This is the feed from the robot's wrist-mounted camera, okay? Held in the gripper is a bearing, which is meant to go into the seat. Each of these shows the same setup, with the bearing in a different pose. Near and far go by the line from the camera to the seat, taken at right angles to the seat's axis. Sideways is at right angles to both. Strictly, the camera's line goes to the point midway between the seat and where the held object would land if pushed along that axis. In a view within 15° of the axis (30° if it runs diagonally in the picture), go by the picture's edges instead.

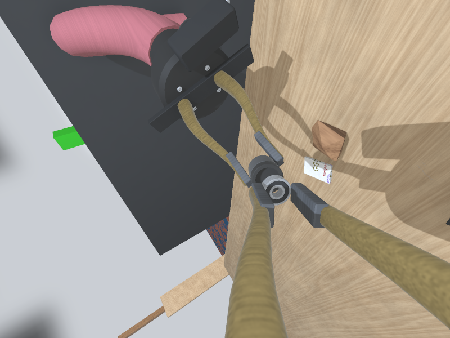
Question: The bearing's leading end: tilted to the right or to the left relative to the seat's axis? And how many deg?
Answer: left, 7°
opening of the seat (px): (267, 179)
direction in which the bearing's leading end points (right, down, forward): [-0.13, -0.31, 0.94]

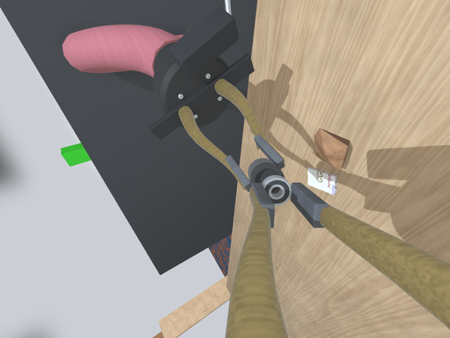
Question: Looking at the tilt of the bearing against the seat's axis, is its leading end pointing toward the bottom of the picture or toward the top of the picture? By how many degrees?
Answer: up, 1°
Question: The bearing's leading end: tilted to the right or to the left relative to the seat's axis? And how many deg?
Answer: right, 1°
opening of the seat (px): (267, 181)
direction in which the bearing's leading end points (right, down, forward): [0.04, -0.25, 0.97]

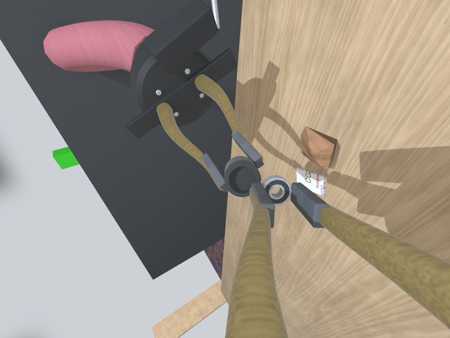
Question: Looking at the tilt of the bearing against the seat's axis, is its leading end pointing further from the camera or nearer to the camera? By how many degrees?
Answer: 0°
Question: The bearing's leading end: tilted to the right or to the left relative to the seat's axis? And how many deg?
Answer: 0°
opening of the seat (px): (242, 180)
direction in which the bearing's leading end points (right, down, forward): [0.00, -0.22, 0.97]

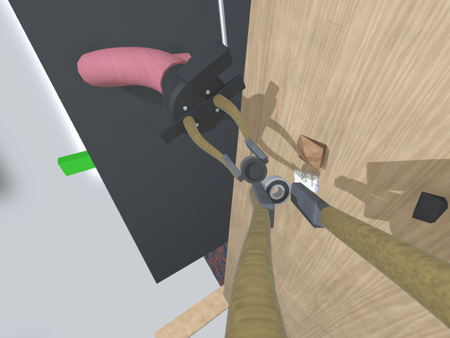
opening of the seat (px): (254, 171)
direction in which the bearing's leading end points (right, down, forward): [-0.16, -0.24, 0.96]

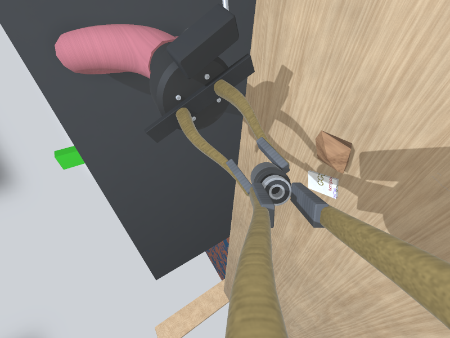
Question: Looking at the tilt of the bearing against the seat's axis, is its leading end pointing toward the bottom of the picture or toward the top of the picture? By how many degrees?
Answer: 0°
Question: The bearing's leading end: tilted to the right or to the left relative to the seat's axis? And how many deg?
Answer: 0°
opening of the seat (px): (273, 186)
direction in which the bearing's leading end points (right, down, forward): [0.00, -0.22, 0.97]

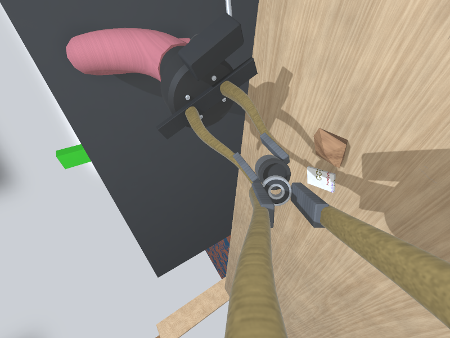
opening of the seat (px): (275, 175)
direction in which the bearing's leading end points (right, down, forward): [0.17, -0.14, 0.97]

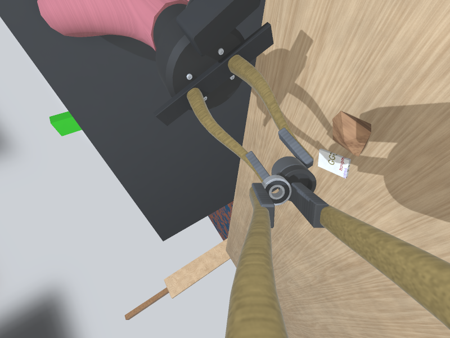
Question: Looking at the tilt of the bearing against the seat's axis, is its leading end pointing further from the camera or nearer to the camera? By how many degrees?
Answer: further, 5°
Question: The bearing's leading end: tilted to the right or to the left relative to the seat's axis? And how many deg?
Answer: left, 4°
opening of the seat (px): (298, 186)
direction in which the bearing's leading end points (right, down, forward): [-0.02, -0.29, 0.96]

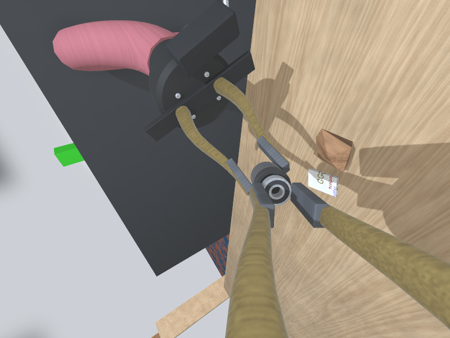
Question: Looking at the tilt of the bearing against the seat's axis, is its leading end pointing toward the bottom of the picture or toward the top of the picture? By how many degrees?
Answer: 0°
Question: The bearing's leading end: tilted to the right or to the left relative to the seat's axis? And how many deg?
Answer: 0°
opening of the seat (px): (273, 186)
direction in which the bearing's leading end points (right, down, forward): [0.00, -0.24, 0.97]
